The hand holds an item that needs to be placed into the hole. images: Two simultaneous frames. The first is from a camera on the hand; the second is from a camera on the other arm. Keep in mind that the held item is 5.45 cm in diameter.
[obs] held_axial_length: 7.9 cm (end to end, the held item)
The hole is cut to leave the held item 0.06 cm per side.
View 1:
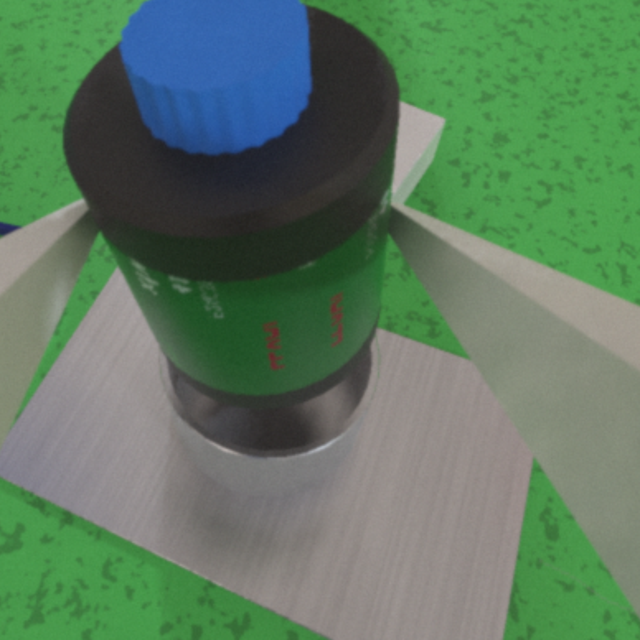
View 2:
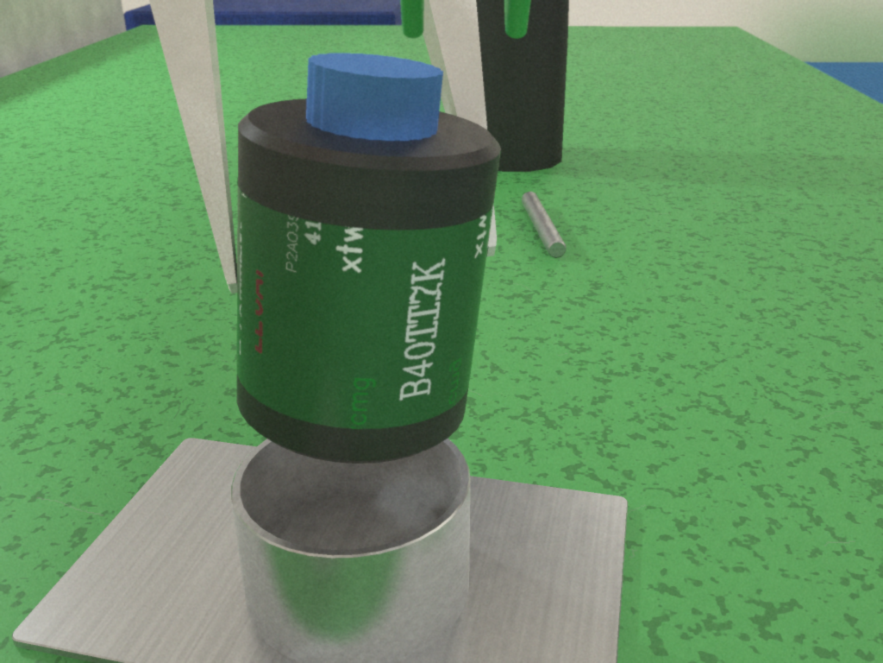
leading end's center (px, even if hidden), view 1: [265, 306]
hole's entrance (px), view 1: [268, 349]
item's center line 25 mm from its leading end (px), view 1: [254, 246]
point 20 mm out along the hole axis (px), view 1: [270, 312]
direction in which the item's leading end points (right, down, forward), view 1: [0.14, 0.57, 0.81]
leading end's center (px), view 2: [352, 403]
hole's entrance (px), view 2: [351, 475]
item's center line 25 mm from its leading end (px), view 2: [359, 309]
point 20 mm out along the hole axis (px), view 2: [347, 408]
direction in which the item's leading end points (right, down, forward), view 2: [-0.11, 0.90, 0.43]
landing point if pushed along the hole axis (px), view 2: [356, 476]
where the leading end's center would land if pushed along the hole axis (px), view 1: [264, 346]
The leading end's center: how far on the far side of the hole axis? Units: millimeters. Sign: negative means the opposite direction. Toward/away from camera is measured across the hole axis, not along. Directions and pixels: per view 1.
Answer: 0.7
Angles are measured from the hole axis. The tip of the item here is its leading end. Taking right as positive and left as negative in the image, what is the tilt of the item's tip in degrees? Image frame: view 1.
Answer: 6°
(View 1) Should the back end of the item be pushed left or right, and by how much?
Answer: Right, 6°
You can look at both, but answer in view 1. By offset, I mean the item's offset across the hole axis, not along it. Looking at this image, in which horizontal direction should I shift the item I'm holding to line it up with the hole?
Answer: To the right.
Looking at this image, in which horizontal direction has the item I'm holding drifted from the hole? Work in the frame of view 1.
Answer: To the left.
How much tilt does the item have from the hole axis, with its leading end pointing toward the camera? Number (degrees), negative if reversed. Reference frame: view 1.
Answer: 0
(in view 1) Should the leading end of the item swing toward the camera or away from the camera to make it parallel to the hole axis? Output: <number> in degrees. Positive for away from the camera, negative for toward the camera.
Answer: 0
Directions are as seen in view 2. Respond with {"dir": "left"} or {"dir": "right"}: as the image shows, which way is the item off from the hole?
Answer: {"dir": "right"}
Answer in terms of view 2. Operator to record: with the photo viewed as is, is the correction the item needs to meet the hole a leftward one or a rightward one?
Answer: Leftward
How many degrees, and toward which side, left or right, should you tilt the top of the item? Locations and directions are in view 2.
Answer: 6 degrees, left
